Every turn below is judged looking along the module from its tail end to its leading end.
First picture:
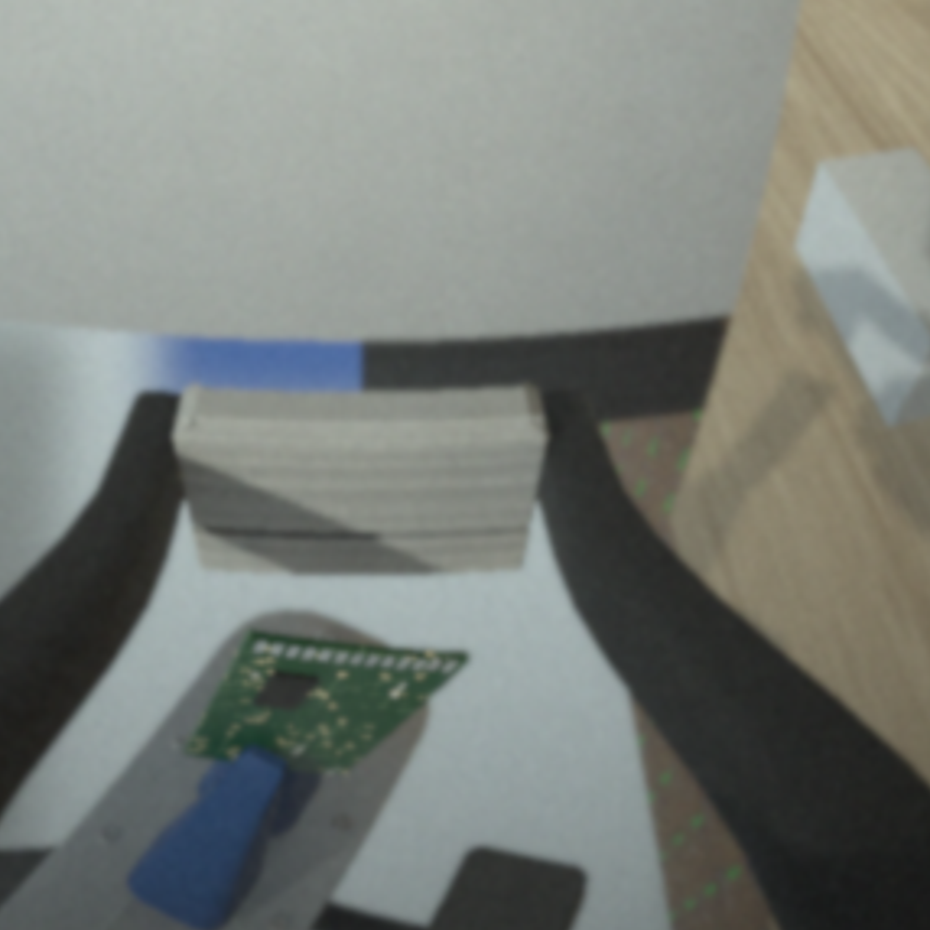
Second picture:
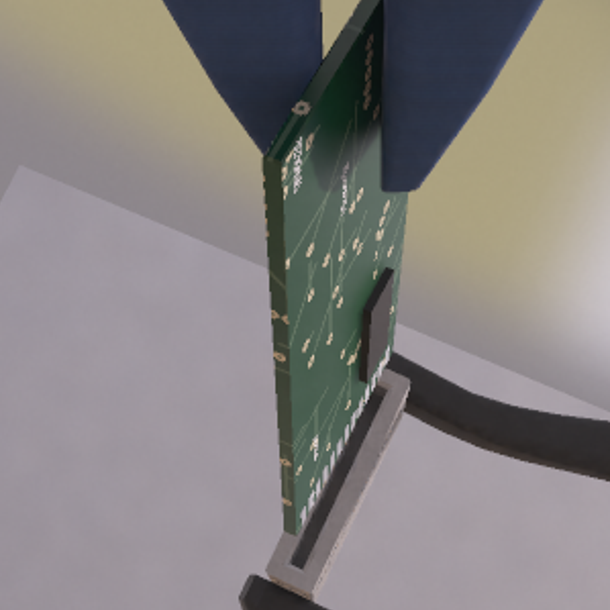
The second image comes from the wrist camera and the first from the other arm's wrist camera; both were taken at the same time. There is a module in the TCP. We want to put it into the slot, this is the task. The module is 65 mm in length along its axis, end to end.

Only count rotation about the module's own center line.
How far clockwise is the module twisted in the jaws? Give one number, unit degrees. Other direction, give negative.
25

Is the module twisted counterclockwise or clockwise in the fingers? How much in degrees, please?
Clockwise, 25°
